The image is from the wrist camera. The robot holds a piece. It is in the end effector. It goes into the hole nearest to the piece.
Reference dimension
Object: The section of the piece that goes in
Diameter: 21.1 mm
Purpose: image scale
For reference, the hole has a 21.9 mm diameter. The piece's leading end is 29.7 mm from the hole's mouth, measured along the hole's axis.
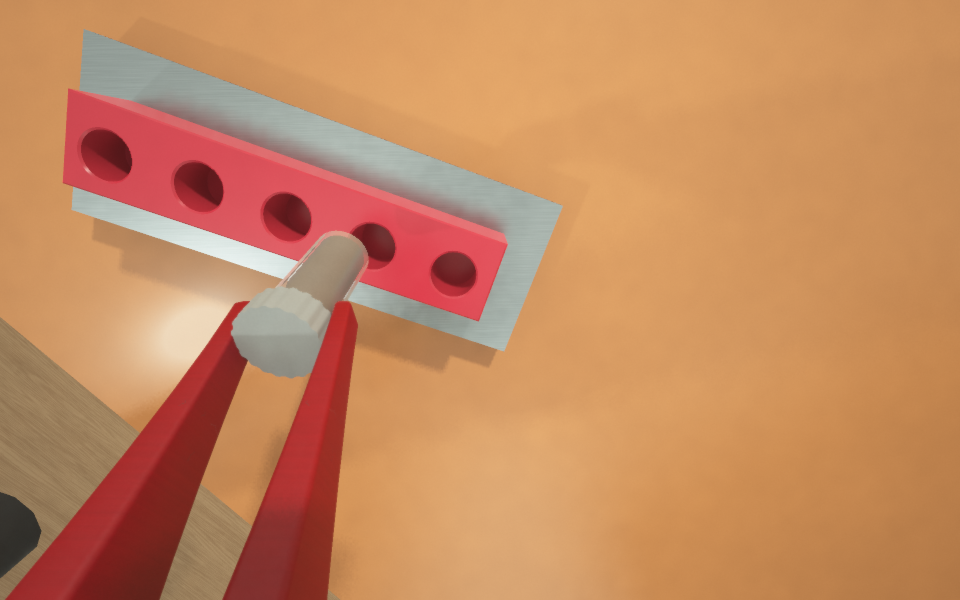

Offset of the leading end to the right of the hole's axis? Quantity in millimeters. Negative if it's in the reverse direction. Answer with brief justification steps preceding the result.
Leading end at (342, 254), hole at (371, 247)
Gap along the axis ≈ 29.7 mm
Pushed straight in, it lands at (362, 241)
Its miss has a component of 8.4 px to the left
Scale that way ≈ 2.14 px/mm
Offset = 8.4 / 2.14 = 3.9 mm
Answer: -3.9
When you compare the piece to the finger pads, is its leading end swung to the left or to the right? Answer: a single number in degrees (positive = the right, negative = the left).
3
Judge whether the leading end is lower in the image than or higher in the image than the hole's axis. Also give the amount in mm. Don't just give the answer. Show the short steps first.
Leading end at (342, 254), hole at (371, 247)
Gap along the axis ≈ 29.7 mm
Pushed straight in, it lands at (362, 241)
Its miss has a component of 5.3 px toward the top of the picture
Scale that way ≈ 2.14 px/mm
Offset = 5.3 / 2.14 = 2.5 mm
Answer: 2.5 mm higher
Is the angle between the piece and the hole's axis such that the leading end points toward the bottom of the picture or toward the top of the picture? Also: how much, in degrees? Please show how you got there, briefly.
Leading end at (342, 254)
50 mm back along its center line: (288, 330)
If it were straight, that would be at (288, 288)
The difference has a component of 44.6 px toward the bottom of the picture
At about 3.28 px/mm, that's 44.6 / 3.28 = 13.6 mm
Its back end leans asin(13.6 / 50) = 16° that way, so its leading end points toward the top of the picture
Answer: 16° up
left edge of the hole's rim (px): (348, 247)
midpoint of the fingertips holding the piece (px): (299, 310)
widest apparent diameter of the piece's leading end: 50 px
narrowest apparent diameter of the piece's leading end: 39 px
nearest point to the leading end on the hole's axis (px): (353, 260)
